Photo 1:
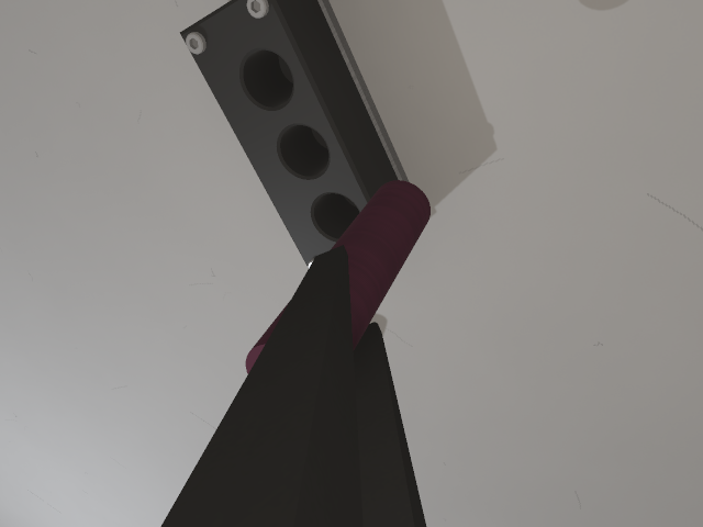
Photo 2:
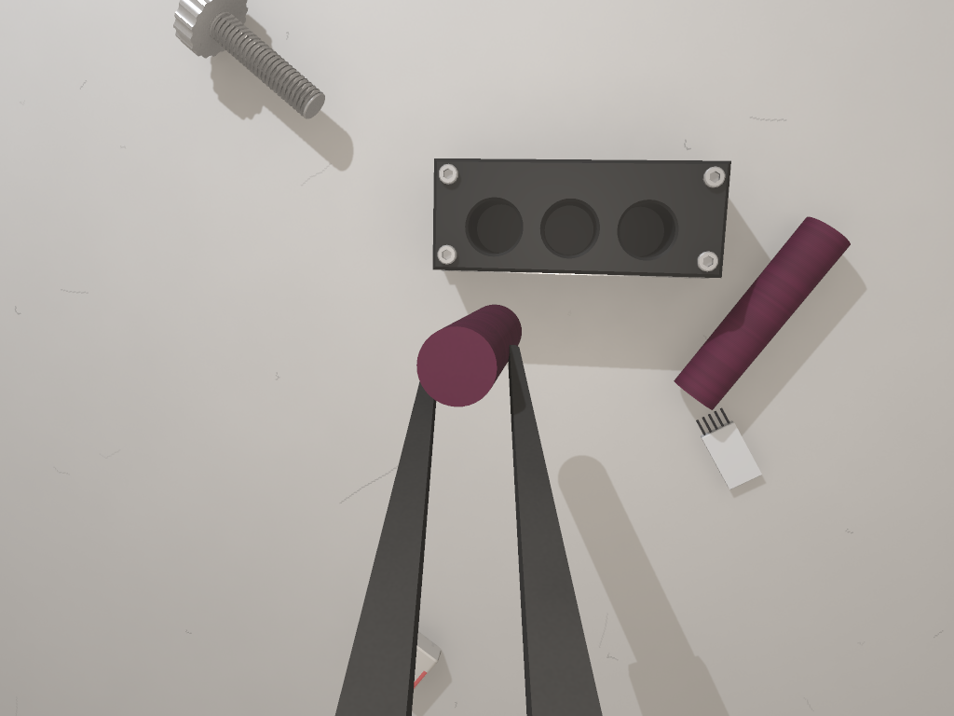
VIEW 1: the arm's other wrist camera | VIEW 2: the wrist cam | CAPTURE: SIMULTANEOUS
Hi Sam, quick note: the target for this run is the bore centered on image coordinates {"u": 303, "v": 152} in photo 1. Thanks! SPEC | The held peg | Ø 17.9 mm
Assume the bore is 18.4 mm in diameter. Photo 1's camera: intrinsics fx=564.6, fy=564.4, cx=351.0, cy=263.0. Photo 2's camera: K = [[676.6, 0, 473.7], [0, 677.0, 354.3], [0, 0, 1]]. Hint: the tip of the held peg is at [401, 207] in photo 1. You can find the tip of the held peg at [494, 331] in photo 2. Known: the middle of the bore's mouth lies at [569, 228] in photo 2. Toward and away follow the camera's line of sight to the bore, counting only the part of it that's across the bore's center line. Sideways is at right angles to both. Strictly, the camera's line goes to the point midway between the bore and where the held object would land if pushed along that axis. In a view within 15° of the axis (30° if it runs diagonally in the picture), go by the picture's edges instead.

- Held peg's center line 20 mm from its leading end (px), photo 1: [379, 240]
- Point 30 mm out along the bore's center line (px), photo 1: [260, 187]
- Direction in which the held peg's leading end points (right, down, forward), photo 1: [0.37, -0.53, 0.76]
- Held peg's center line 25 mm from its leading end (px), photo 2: [485, 340]
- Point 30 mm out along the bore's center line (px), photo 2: [570, 226]
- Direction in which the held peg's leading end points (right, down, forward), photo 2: [0.14, -0.14, 0.98]
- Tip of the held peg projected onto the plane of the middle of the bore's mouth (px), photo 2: [499, 325]
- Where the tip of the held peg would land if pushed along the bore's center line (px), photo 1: [417, 183]
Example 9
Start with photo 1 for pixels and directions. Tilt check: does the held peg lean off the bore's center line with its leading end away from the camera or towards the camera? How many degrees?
Towards, 2°
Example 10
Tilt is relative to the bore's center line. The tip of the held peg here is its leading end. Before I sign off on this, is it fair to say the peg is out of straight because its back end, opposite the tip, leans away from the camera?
Yes
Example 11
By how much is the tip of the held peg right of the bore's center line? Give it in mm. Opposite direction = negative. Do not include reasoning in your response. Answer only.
35.0
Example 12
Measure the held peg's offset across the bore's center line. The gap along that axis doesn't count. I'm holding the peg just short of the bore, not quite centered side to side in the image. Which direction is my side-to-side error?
Rightward.
